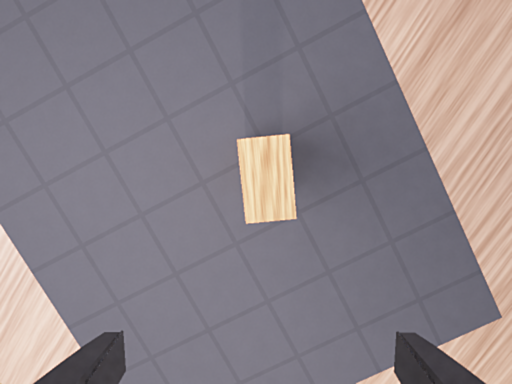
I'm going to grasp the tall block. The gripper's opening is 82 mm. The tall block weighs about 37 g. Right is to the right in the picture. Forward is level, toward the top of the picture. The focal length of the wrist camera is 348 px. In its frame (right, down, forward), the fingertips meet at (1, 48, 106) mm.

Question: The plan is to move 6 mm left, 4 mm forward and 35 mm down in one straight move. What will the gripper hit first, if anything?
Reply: Nothing
